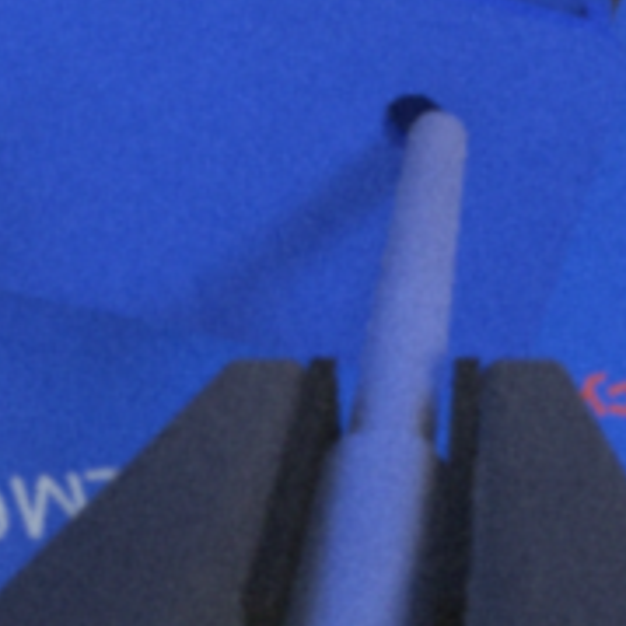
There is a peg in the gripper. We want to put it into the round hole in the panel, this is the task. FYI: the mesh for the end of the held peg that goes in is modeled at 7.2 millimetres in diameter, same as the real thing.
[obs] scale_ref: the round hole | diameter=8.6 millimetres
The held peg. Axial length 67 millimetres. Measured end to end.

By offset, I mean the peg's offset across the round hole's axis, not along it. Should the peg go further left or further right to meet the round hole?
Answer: left
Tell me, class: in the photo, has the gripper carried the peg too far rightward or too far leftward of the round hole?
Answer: It has carried it too far rightward.
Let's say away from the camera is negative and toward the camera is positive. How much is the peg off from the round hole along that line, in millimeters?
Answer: +1 mm
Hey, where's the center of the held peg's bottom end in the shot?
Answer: (438, 137)
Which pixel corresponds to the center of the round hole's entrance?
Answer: (413, 122)
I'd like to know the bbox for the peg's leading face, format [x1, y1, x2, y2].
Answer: [410, 112, 465, 161]
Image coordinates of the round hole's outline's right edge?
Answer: (445, 128)
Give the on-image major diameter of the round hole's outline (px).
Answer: 65 px
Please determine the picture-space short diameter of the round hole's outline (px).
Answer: 57 px
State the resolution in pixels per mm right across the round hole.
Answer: 7.6
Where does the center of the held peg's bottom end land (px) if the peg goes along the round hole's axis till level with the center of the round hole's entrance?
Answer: (440, 120)
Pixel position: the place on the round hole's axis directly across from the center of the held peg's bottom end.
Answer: (410, 139)
